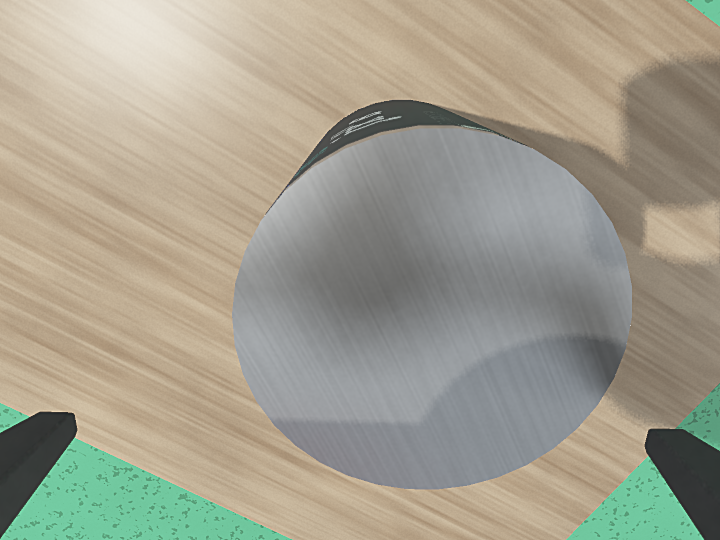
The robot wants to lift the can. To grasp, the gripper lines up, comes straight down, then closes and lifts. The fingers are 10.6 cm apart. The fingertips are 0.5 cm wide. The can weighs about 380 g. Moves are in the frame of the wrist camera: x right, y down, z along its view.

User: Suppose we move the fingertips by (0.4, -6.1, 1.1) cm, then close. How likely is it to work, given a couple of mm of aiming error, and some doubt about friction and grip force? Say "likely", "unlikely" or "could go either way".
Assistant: unlikely

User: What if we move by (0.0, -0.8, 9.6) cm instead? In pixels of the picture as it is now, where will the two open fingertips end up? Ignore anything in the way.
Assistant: (215, 324) and (505, 332)

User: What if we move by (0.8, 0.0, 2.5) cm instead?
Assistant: (167, 392) and (624, 404)

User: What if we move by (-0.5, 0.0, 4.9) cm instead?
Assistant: (152, 372) and (534, 382)

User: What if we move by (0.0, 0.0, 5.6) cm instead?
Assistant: (178, 367) and (542, 377)

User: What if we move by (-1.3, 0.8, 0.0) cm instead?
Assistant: (3, 464) and (574, 480)

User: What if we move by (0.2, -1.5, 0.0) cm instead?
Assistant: (84, 344) and (654, 359)
